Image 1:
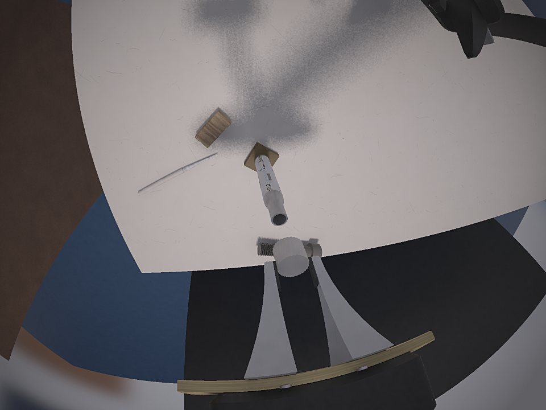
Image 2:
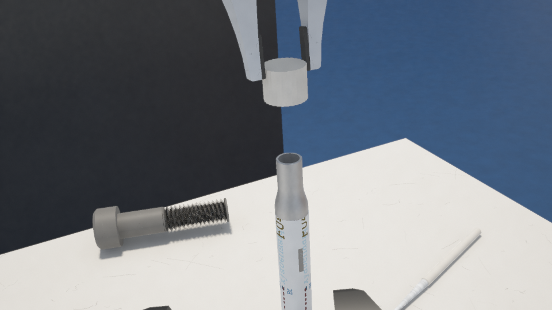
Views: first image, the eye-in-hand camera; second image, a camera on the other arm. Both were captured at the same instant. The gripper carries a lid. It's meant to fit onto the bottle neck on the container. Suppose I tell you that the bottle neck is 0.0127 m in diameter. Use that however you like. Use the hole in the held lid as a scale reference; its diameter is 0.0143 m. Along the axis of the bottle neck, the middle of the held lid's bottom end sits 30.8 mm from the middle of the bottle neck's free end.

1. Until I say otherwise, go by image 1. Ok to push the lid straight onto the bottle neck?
Yes. It's lined up and straight, so guide it straight on.
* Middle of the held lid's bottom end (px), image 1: (287, 248)
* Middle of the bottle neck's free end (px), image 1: (279, 219)
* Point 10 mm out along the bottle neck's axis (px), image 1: (282, 228)
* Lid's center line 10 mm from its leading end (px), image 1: (291, 259)
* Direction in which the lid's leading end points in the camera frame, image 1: [-0.16, -0.55, 0.82]
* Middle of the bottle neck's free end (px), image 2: (288, 158)
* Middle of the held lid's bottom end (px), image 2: (285, 98)
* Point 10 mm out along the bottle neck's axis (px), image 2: (287, 139)
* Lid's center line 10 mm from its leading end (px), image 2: (284, 77)
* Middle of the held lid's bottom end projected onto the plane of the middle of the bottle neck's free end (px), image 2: (288, 158)
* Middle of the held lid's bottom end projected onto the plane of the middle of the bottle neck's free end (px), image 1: (279, 219)
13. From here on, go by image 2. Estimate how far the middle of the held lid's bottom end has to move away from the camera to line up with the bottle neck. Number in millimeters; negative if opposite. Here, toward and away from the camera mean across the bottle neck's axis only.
0
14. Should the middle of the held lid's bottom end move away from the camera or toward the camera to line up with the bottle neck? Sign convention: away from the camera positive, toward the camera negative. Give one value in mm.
0
